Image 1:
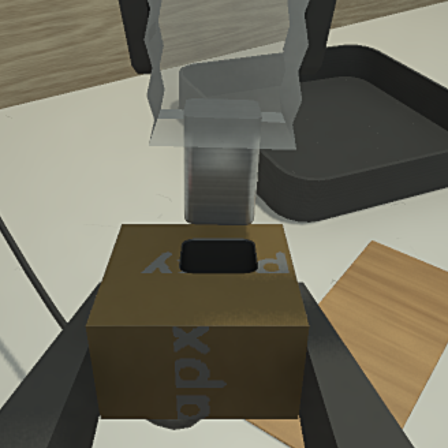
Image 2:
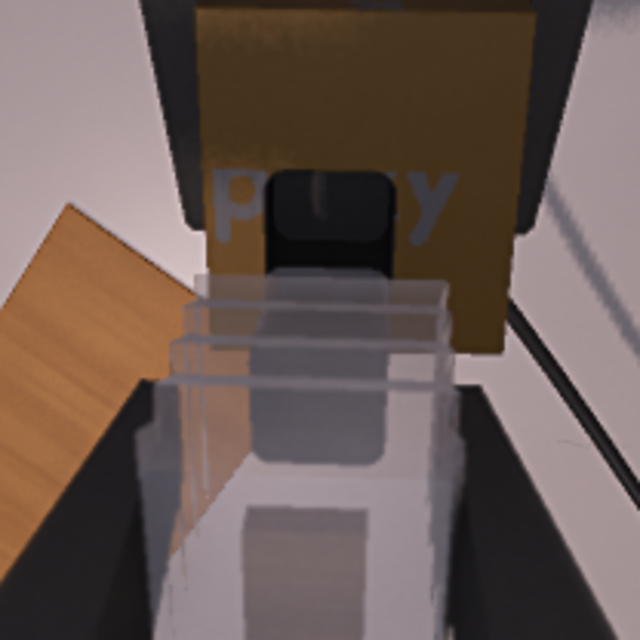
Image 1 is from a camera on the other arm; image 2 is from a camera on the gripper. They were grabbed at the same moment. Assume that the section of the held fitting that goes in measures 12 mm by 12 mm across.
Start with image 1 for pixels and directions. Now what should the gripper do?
Shift the held fitting 7 mm toward the camera. Then guide it straight in.
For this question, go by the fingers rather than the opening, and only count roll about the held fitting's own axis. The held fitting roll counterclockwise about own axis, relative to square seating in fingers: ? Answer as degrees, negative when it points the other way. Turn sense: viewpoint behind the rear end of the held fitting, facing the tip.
0
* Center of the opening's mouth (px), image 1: (218, 254)
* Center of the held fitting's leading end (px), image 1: (218, 211)
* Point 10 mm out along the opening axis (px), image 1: (218, 199)
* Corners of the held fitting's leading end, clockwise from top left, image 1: (188, 198), (249, 199), (252, 225), (185, 224)
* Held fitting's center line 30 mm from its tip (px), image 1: (225, 18)
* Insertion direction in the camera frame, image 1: [0.00, 0.83, 0.55]
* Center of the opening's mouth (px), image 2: (329, 234)
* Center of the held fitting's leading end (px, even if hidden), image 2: (327, 323)
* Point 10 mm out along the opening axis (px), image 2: (327, 274)
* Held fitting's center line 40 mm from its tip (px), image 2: (302, 553)
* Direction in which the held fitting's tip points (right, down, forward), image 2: [0.04, -0.52, 0.85]
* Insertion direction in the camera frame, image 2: [0.01, -0.54, 0.84]
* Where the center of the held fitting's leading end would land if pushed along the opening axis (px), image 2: (327, 302)
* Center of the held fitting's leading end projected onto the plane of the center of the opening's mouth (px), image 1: (218, 236)
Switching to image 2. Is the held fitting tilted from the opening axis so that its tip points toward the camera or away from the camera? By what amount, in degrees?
Away, 1 degree
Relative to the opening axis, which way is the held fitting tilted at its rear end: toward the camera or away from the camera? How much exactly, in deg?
Toward, 1 degree
